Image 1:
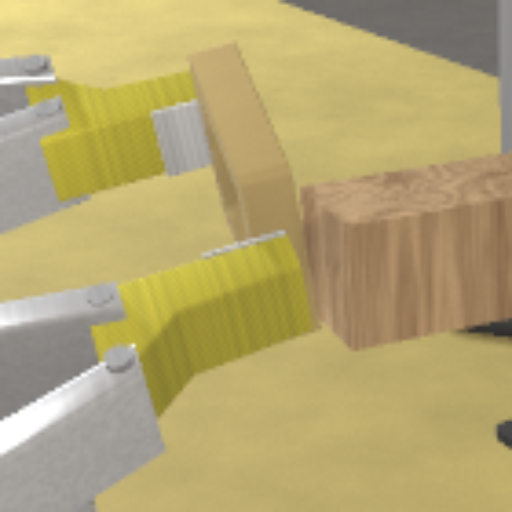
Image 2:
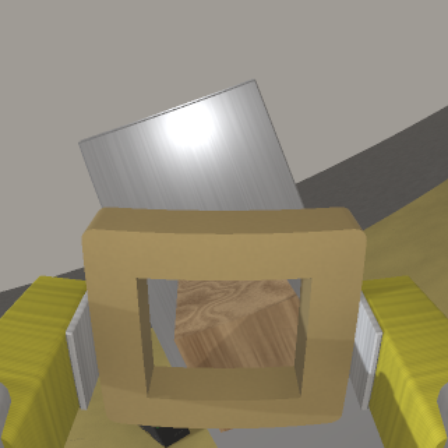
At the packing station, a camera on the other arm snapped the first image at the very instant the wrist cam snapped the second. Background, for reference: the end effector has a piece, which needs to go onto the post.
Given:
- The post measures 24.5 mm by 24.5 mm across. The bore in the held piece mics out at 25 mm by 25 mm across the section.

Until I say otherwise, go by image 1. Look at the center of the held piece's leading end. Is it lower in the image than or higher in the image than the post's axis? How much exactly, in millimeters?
16.5 mm higher

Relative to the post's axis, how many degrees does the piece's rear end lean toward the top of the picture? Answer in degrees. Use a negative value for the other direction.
-7

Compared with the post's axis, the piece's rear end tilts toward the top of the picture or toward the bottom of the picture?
down

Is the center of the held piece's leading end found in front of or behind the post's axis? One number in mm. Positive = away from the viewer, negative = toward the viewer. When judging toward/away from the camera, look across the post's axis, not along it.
-5.3

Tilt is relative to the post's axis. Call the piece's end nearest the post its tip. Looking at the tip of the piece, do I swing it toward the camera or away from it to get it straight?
Away

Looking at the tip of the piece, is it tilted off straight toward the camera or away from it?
Toward

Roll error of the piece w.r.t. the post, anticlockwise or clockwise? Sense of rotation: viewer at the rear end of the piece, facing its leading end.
clockwise
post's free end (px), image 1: (325, 267)
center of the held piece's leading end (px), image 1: (277, 185)
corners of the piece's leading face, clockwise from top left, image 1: (233, 36), (291, 169), (322, 334), (266, 197)
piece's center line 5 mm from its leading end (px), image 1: (251, 192)
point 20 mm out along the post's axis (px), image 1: (222, 286)
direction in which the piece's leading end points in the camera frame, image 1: [0.94, -0.28, 0.21]
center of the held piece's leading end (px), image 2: (224, 315)
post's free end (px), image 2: (258, 369)
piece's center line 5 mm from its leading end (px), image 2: (224, 332)
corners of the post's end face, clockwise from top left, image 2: (174, 340), (297, 295), (335, 390), (220, 432)
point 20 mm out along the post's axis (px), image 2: (275, 425)
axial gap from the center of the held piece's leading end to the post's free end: 8.1 mm
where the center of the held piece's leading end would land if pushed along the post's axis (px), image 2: (221, 299)
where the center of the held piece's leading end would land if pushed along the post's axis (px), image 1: (319, 178)

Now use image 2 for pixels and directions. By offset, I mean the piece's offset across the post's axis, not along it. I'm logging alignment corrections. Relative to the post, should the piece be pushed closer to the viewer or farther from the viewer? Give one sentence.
It should be pushed farther from the viewer.

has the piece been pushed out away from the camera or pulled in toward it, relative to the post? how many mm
pulled in toward the camera, 17.0 mm

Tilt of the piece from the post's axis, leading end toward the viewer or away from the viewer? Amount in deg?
11° toward

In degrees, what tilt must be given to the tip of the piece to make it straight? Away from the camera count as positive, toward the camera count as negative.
+11°

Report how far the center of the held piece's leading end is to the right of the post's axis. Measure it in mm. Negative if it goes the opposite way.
-3.5
